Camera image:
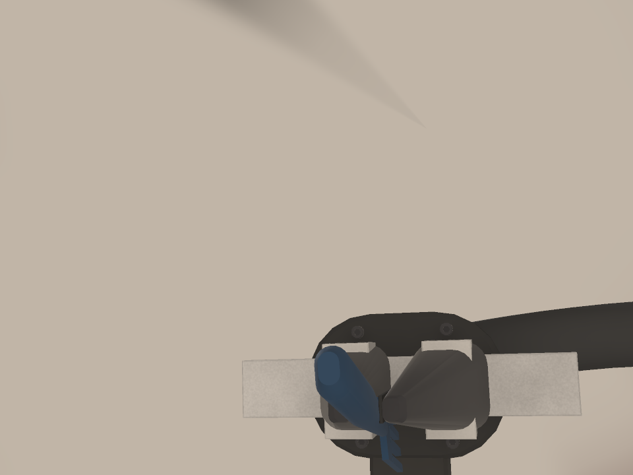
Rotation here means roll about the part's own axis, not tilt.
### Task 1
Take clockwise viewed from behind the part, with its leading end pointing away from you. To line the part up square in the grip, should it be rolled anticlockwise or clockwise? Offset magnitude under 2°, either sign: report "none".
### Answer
anticlockwise
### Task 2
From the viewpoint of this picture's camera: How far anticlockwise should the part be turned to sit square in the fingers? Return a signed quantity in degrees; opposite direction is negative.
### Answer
-6
